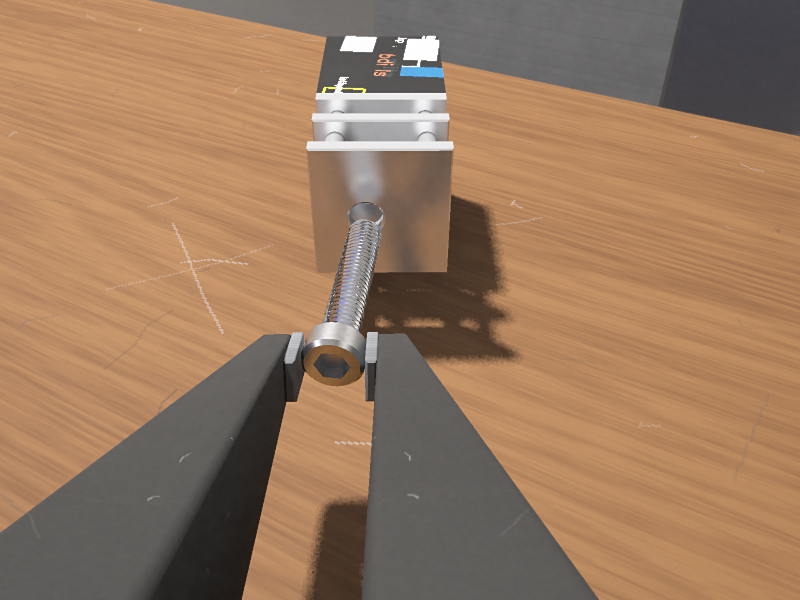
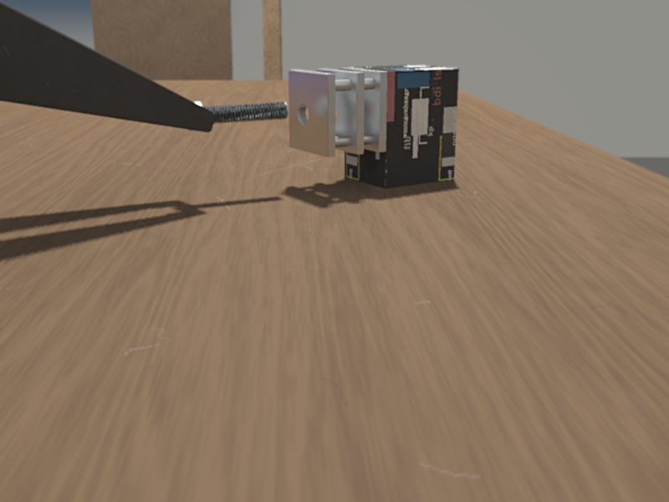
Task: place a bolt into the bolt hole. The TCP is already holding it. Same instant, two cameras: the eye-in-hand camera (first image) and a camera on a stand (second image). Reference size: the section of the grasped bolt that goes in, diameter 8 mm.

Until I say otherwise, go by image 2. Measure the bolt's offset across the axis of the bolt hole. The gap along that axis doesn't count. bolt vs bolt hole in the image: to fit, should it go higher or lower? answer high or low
low
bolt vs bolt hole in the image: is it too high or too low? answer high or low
high
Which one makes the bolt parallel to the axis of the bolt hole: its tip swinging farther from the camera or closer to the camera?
farther
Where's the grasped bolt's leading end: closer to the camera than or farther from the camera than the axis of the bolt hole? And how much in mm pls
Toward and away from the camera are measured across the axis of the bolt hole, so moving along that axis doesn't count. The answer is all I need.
0 mm
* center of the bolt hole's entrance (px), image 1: x=365, y=218
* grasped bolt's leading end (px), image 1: x=365, y=232
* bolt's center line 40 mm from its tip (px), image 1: x=336, y=348
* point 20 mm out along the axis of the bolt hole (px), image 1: x=363, y=267
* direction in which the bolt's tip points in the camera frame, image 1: [0.11, -0.63, 0.77]
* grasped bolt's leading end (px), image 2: x=285, y=110
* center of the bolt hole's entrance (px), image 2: x=303, y=114
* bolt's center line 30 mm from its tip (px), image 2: x=220, y=114
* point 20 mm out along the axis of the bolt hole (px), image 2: x=263, y=116
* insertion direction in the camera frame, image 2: [0.84, -0.15, 0.52]
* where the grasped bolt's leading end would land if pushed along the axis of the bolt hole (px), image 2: x=303, y=109
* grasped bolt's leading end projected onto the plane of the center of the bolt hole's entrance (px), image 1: x=366, y=211
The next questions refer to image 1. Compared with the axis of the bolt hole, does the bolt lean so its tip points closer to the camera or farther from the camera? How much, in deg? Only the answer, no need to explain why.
closer, 1°
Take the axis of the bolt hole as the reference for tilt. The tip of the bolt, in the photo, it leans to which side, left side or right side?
right
